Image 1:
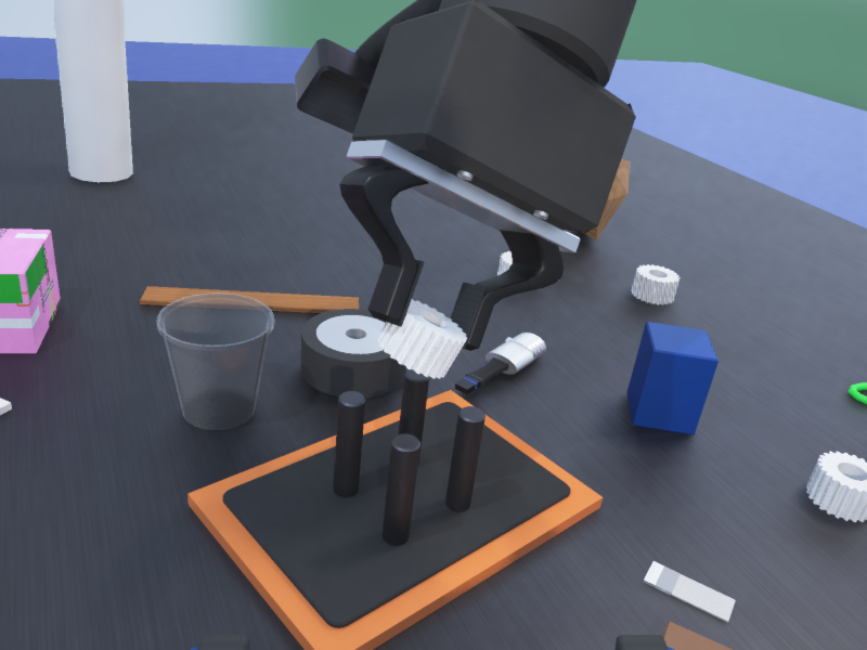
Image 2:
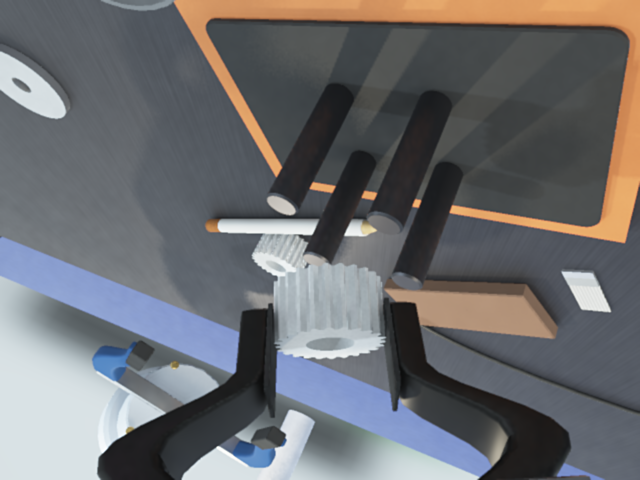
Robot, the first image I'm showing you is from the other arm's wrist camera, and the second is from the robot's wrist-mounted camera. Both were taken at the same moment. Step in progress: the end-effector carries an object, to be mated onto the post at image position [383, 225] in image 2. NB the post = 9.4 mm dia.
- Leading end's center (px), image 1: (411, 355)
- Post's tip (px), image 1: (417, 373)
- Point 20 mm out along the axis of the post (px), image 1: (422, 326)
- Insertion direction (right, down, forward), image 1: [-0.11, 0.88, 0.47]
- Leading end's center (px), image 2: (327, 284)
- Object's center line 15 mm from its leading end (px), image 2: (330, 343)
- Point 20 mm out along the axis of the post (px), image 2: (353, 296)
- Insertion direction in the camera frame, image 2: [0.38, -0.82, 0.42]
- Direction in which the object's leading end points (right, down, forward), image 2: [-0.05, -0.90, 0.44]
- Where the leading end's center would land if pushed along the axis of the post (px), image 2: (350, 234)
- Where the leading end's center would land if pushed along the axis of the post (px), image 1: (407, 393)

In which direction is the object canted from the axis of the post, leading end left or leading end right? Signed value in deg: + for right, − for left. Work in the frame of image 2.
-25

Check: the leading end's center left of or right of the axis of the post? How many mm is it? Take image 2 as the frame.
Left, 6.8 mm

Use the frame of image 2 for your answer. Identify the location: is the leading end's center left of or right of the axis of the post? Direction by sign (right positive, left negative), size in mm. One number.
-6.8

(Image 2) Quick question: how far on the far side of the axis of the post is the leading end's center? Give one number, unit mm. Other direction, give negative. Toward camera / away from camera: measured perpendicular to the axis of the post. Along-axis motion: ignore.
12.2
